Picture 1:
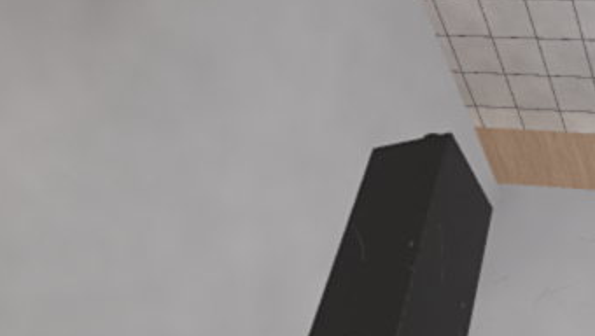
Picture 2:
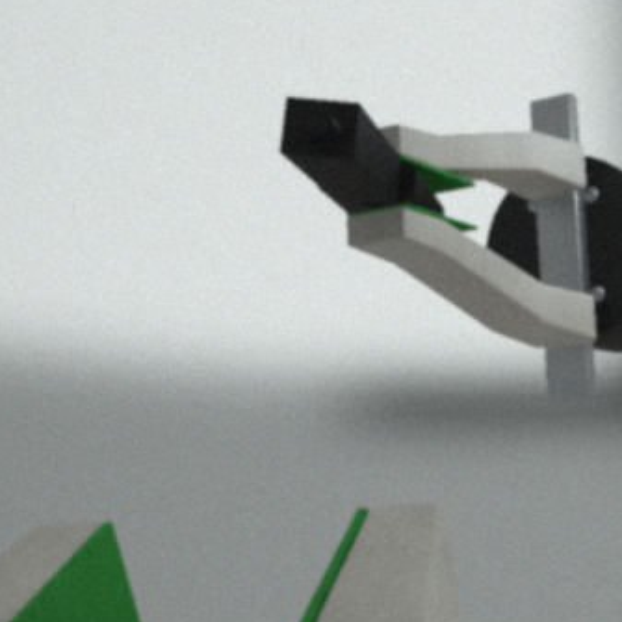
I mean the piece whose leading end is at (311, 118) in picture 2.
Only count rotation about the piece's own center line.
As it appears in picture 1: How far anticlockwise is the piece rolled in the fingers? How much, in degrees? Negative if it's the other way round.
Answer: 9
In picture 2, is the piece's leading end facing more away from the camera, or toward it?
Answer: toward
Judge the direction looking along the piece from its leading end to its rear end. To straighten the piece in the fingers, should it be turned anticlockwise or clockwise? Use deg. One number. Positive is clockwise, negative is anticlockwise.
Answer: -9
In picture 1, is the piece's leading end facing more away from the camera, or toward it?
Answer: away
